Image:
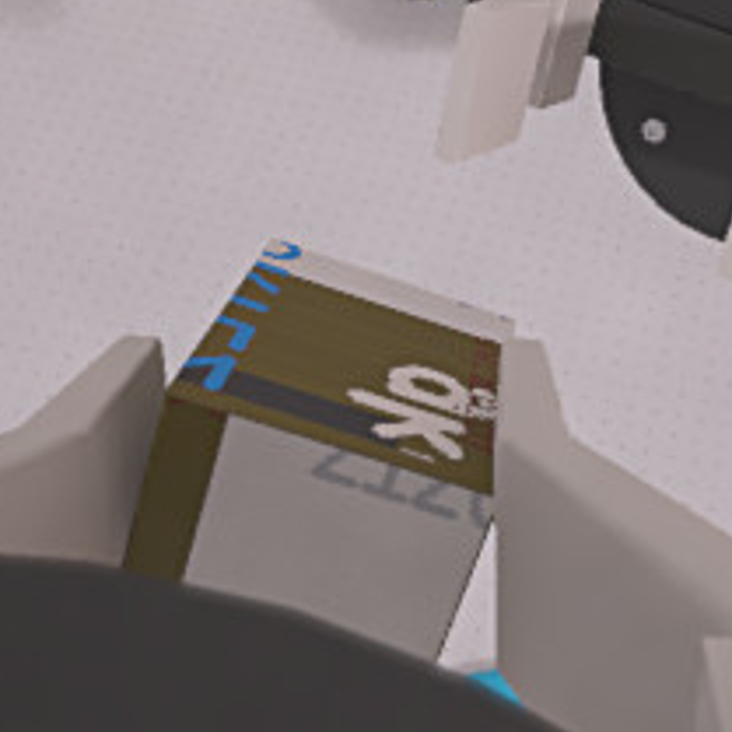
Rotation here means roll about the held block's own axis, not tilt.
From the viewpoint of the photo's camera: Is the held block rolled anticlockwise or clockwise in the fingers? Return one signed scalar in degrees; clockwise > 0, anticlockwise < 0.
19
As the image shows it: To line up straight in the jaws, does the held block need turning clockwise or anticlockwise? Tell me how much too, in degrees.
19° anticlockwise
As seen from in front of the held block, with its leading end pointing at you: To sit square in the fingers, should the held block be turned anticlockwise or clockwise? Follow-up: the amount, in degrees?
19° clockwise
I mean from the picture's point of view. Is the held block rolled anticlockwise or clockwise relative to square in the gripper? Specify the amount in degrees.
19° clockwise
